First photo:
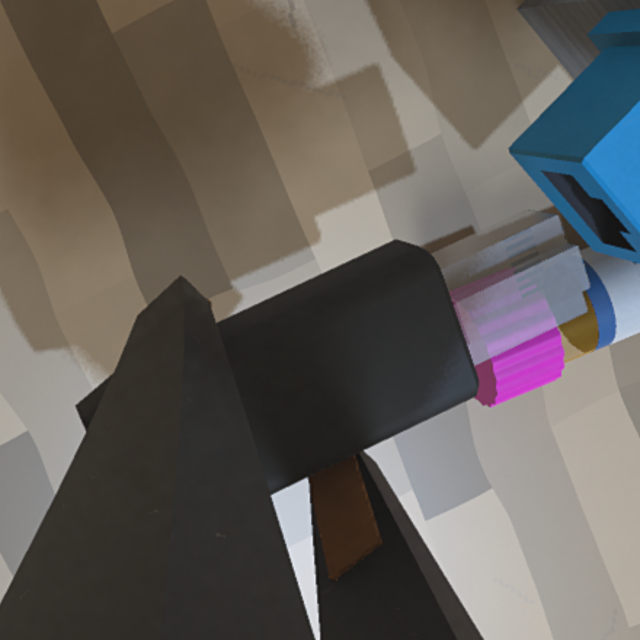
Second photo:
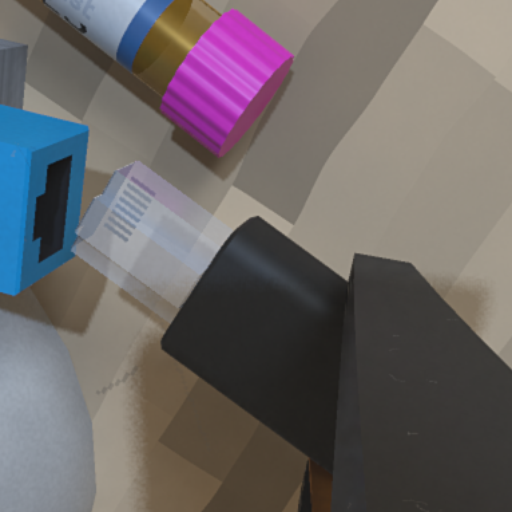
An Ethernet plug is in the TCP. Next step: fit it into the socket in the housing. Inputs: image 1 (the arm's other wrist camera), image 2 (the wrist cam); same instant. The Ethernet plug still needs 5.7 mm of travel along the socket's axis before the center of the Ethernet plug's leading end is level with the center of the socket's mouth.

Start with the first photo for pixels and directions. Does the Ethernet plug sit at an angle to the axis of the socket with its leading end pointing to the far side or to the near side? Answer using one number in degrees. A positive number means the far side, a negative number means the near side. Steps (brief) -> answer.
If it were straight, the Ethernet plug would be seen about 77° from end-on
It's seen about 66° from end-on
Its rear end leans 77 - 66 = 11° to the near side, so its leading end points to the far side
So: 11

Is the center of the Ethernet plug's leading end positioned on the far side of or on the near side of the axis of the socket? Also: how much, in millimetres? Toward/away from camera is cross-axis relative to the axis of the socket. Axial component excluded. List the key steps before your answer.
The first photo: leading end at (558, 258), socket at (588, 210)
The second photo: leading end at (103, 204), socket at (55, 208)
Let g be the gap along the axis, d the offset away from the first photo's camera, and s the offset to the right in the first photo
s ≈ 1.4 mm
In the first photo it looks 5.8 mm out along the axis: 0.96 g + 0.28 d = 5.8
In the second photo it looks -1.9 mm across the axis (down is positive): -0.71 d - 0.7 s = -1.9
Solving: g = 5.7 mm, d = 1.3 mm
So: far side, 1.3 mm

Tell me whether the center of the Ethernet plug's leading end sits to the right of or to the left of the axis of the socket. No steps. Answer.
right

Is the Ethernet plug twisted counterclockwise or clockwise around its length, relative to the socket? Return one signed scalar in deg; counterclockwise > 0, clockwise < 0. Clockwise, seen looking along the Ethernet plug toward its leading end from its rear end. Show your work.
Across its leading end, its midline runs from (543, 210) to (573, 305)
Matched to the socket, that would run from (543, 210) to (573, 305)
So it's rolled about 0°
So: 0

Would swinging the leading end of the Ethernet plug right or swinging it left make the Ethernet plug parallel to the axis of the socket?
left
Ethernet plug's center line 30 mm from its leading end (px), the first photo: (317, 373)
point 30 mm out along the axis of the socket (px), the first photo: (395, 406)
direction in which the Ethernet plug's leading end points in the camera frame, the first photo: [0.90, -0.42, 0.07]
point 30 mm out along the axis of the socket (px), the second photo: (296, 270)
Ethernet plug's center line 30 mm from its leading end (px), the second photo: (308, 355)
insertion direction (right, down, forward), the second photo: [-0.96, -0.26, 0.14]
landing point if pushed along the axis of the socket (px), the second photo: (58, 193)
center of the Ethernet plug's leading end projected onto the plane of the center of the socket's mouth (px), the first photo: (595, 221)

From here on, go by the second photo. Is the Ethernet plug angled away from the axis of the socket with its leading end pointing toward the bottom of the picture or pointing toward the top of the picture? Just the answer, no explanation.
up

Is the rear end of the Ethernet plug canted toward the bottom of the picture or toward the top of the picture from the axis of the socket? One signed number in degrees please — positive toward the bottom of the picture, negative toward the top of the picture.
22
